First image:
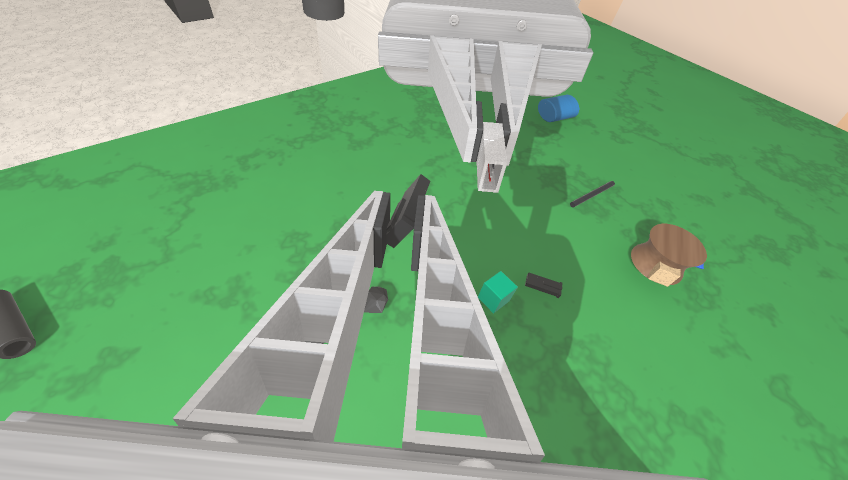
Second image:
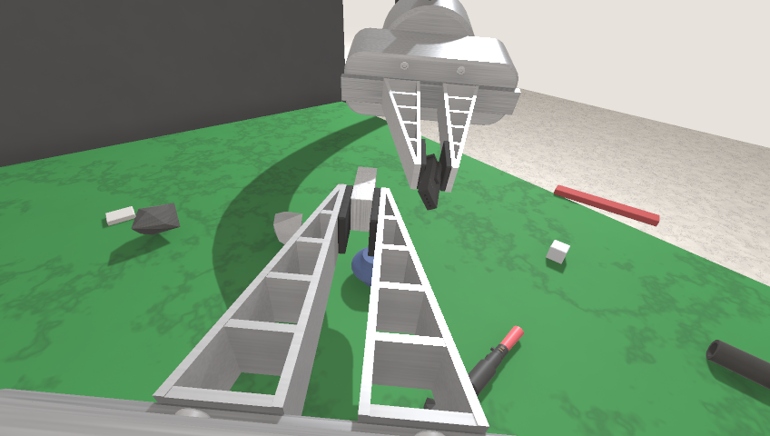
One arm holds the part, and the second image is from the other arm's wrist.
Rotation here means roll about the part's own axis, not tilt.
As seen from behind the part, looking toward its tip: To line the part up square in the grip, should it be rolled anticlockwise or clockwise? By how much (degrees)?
anticlockwise, 31°
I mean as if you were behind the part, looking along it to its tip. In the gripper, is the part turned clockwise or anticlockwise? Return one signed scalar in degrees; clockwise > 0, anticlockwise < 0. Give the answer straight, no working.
31
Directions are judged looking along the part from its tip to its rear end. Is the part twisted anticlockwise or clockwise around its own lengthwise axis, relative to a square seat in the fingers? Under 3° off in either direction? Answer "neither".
anticlockwise
